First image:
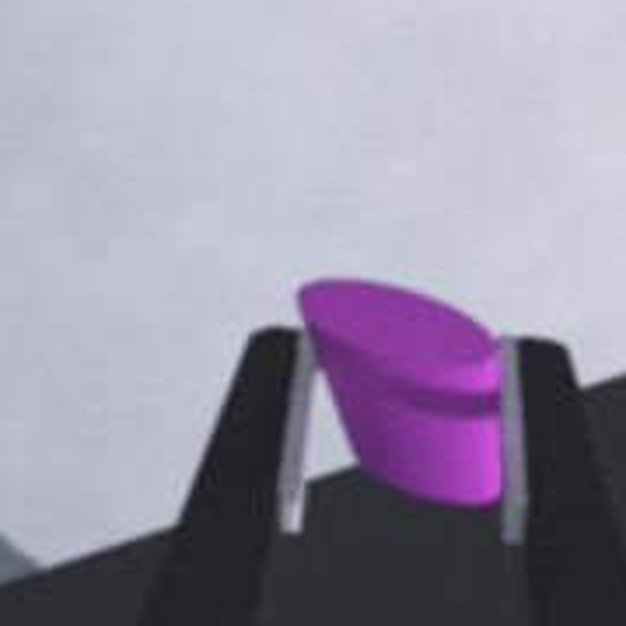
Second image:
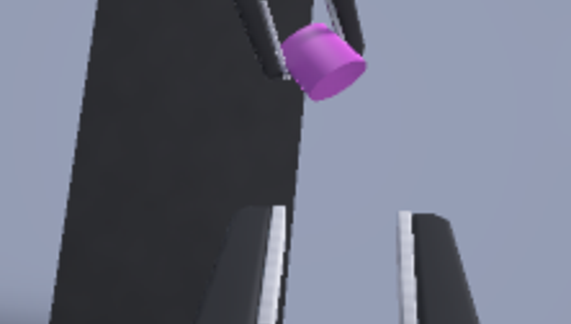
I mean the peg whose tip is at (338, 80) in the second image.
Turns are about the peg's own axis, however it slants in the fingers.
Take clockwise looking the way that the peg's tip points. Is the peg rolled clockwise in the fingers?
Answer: Yes
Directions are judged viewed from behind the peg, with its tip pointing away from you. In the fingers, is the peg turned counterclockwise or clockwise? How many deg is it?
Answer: Clockwise, 16 degrees
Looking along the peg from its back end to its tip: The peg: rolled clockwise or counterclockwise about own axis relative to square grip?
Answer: Clockwise
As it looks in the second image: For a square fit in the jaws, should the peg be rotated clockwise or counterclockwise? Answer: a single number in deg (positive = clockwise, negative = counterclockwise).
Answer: 16
